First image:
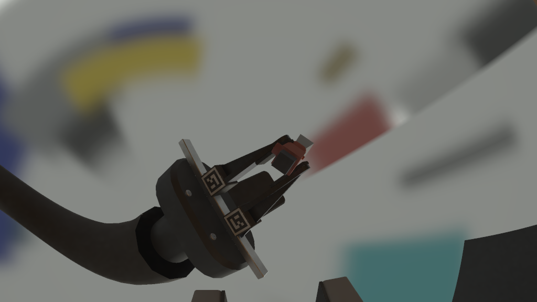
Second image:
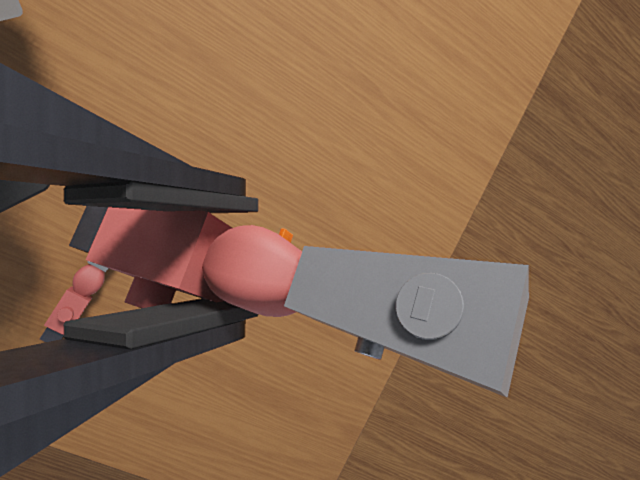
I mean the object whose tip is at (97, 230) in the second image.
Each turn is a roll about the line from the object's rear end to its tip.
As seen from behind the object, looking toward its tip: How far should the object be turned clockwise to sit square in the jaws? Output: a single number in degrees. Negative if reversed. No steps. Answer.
-19.6
